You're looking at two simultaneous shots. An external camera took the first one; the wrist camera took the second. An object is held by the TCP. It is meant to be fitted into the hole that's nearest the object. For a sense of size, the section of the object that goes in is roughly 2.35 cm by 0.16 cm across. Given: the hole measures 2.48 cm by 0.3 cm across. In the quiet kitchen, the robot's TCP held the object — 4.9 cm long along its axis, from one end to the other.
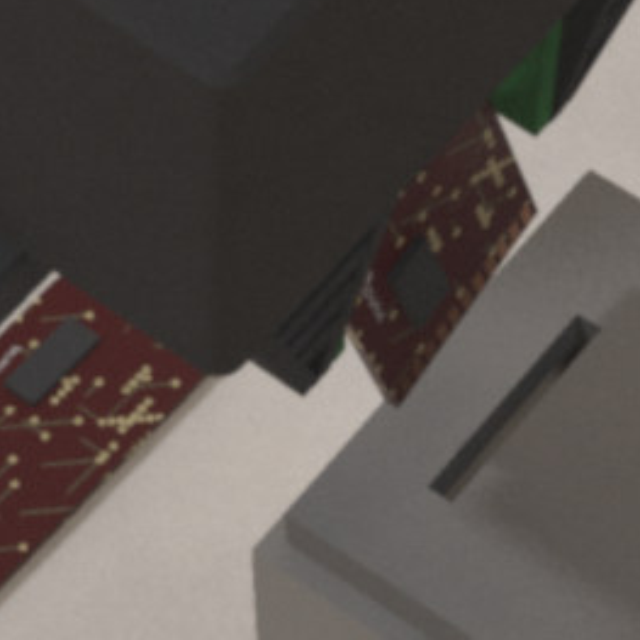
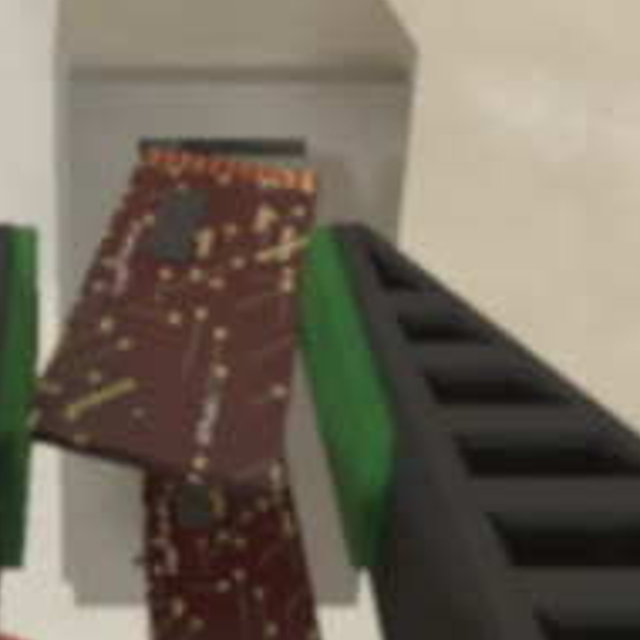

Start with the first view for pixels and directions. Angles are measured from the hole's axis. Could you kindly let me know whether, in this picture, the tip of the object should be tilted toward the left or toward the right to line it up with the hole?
The tip should be tilted toward the left.
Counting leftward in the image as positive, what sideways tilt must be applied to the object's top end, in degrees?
-10°
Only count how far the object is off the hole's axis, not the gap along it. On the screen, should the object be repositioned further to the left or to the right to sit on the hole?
It should be repositioned further to the right.
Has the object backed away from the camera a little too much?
Yes
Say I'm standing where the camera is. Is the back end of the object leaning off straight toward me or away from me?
Toward
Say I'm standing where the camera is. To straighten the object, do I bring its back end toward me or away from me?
Away
